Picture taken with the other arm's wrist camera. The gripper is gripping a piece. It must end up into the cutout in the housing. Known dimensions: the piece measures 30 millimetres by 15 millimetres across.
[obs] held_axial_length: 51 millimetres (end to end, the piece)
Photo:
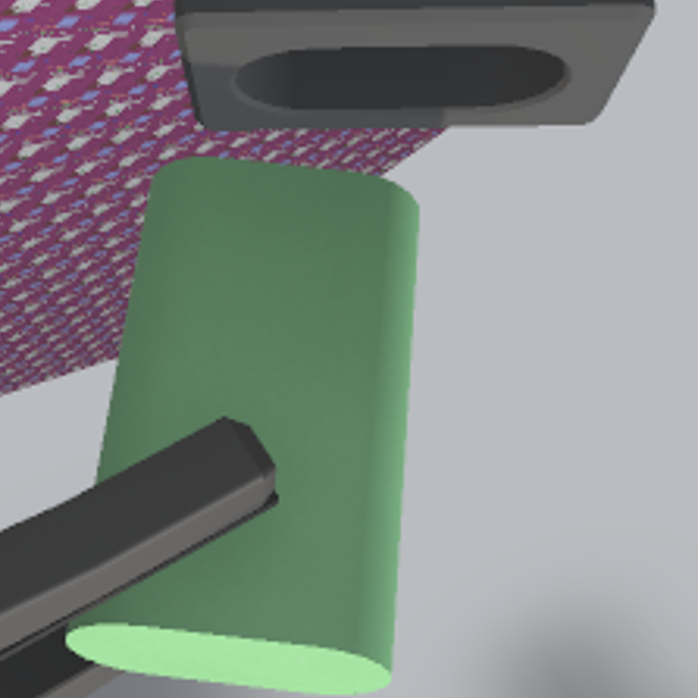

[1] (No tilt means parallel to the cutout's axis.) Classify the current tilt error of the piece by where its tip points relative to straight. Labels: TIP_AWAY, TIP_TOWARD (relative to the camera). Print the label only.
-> TIP_AWAY
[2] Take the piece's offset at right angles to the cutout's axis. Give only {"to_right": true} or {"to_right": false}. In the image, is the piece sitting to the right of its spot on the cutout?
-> {"to_right": false}
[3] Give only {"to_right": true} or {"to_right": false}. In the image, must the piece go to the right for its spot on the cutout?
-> {"to_right": true}
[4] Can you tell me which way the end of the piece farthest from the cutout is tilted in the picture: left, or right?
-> Left
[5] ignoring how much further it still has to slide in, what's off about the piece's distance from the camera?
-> it's too far
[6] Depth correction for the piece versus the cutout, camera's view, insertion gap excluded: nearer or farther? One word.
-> nearer
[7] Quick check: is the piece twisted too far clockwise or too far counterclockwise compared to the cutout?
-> clockwise
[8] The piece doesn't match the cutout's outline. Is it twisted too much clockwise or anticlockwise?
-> clockwise
